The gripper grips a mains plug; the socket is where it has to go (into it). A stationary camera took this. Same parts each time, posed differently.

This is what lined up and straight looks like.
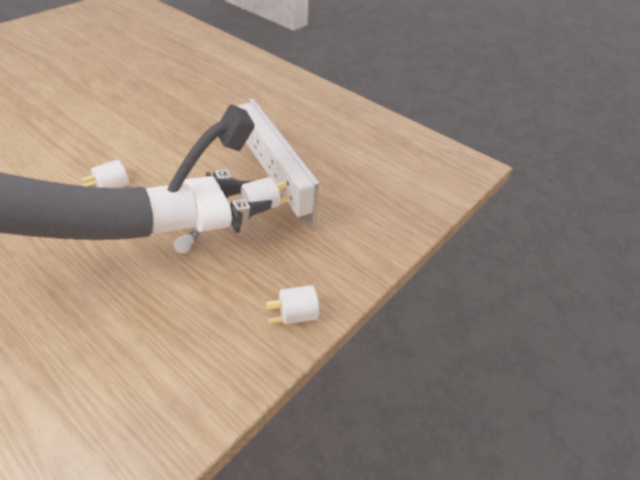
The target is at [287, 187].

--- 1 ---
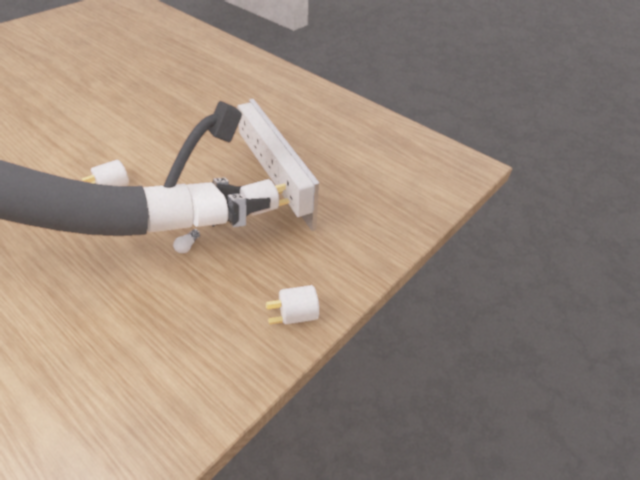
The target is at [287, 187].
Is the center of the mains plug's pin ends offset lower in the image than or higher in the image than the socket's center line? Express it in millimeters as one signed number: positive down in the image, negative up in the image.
2.3
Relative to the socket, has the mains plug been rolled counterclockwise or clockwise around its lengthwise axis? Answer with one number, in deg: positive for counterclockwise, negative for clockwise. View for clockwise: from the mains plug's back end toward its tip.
-2
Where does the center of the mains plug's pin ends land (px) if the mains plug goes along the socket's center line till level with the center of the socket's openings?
[287, 189]
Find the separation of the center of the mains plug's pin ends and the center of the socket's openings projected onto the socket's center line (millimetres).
3.6 mm

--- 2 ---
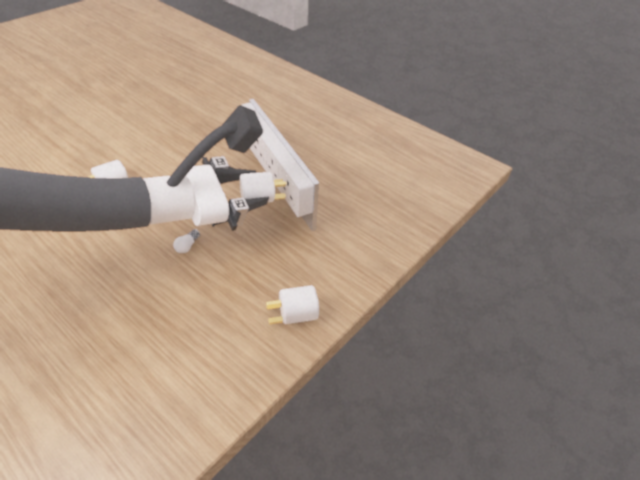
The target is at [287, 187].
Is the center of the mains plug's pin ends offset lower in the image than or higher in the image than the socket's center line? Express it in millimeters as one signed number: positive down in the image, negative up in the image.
-3.6
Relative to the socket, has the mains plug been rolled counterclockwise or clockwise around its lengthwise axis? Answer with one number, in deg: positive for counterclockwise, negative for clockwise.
-28
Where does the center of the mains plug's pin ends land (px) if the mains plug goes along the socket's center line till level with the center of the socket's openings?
[287, 185]
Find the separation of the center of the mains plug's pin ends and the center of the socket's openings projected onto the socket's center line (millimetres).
4.2 mm

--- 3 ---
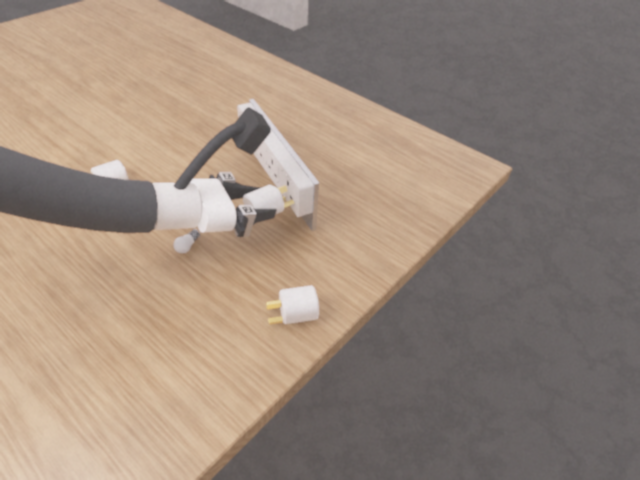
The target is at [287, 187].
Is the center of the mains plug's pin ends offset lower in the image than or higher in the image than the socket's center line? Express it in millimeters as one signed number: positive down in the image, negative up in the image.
6.8
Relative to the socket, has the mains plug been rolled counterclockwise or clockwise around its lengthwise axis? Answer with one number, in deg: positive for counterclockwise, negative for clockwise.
23
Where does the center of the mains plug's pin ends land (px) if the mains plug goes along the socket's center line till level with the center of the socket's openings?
[290, 192]
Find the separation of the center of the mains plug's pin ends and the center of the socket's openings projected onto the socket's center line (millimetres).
3.8 mm

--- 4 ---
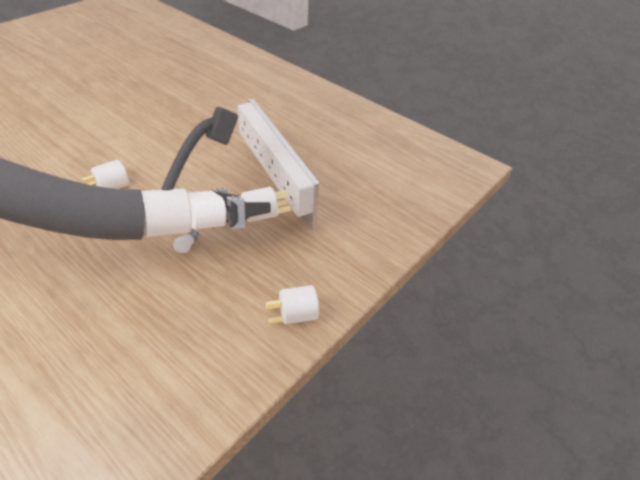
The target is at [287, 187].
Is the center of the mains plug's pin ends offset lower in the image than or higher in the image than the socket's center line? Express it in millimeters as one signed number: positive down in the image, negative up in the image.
13.9
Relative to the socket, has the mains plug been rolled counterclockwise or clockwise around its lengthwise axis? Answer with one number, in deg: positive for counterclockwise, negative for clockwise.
18
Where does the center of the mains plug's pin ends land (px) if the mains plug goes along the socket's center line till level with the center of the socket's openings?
[294, 196]
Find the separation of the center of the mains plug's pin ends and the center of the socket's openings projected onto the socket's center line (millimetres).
9.5 mm

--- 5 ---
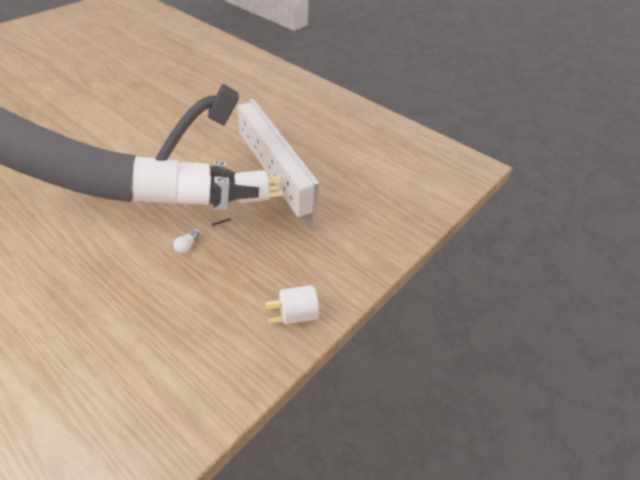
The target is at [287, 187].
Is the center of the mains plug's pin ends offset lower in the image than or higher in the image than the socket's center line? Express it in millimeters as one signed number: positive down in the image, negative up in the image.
-8.1
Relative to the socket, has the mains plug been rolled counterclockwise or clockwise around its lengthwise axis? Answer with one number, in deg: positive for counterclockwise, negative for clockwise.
19
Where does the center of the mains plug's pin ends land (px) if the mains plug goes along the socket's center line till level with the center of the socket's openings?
[287, 181]
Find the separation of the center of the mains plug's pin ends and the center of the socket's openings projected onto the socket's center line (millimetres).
10.5 mm
